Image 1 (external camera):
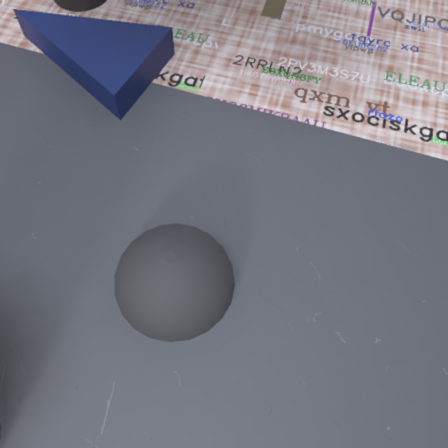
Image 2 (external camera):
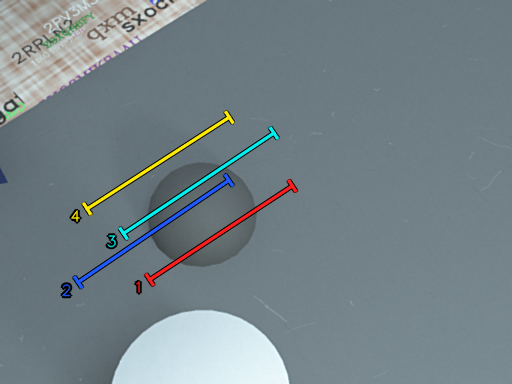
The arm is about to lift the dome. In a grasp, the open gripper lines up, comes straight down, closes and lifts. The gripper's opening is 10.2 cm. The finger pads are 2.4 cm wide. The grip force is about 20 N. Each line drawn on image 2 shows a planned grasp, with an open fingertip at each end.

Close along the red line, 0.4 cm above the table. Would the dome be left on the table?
No

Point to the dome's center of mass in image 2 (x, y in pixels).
[200, 207]
